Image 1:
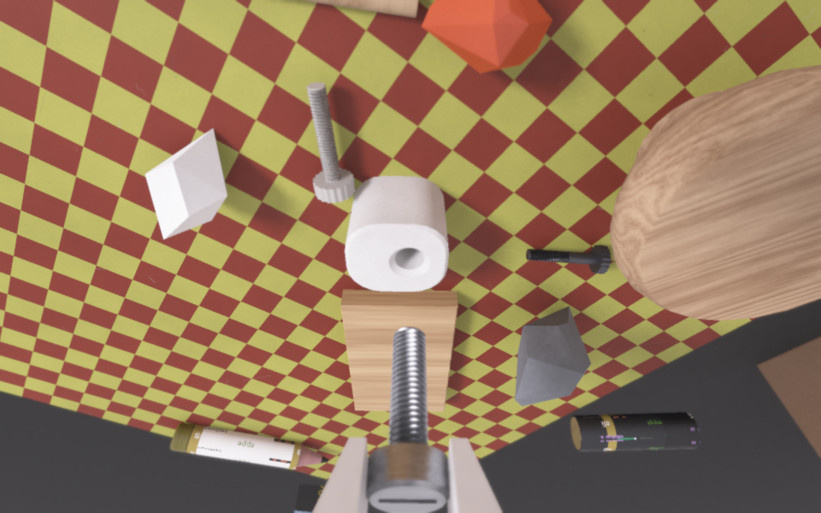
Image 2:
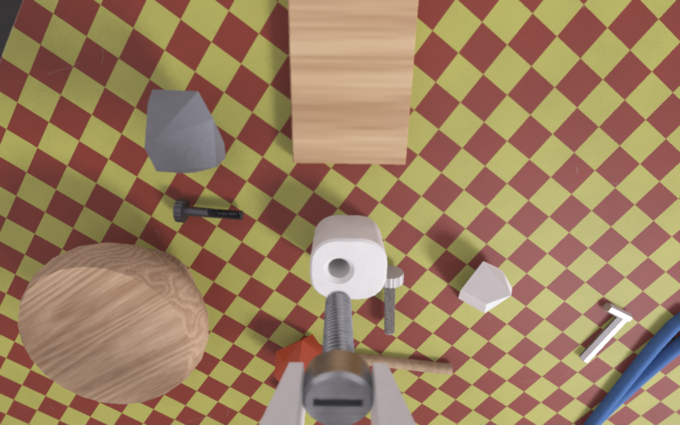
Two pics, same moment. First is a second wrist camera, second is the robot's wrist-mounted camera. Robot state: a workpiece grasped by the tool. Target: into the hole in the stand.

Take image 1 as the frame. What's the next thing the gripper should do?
Shift the workpiece 0.32 cm toward the viewer. Then slide it straight in.
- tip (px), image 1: (409, 336)
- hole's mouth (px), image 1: (409, 262)
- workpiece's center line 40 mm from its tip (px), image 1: (407, 476)
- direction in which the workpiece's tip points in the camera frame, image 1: [0.01, -0.66, 0.75]
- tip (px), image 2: (338, 301)
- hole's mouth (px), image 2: (338, 270)
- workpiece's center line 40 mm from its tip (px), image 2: (337, 386)
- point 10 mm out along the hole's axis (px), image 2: (338, 282)
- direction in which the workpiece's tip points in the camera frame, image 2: [0.00, -0.34, 0.94]
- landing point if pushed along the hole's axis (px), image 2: (338, 264)
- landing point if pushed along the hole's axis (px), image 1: (409, 269)
